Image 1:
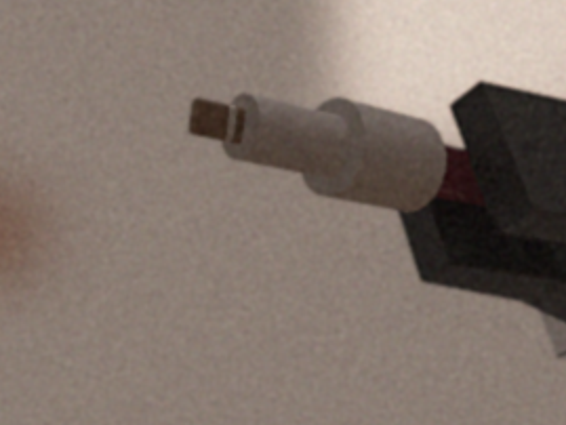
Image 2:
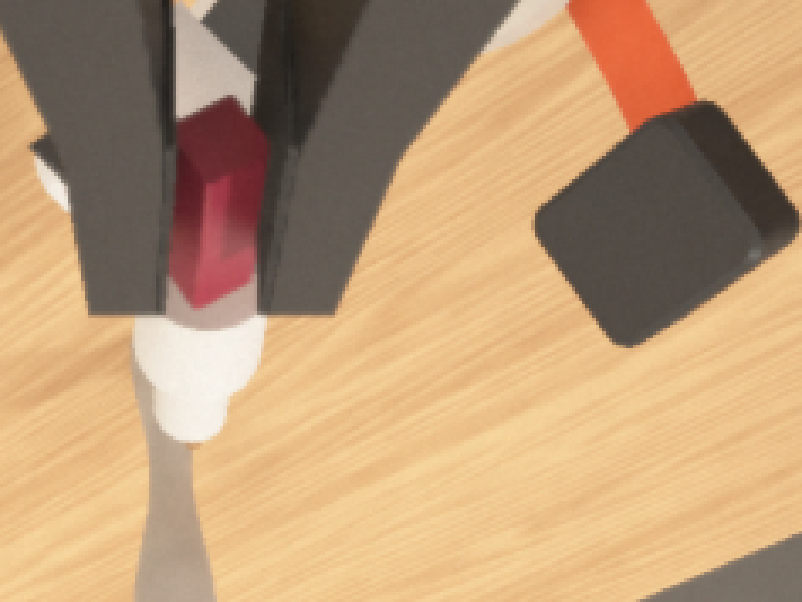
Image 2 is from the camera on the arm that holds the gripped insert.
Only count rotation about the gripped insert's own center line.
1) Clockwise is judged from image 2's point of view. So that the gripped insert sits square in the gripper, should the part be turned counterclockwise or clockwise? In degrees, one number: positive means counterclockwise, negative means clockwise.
-31
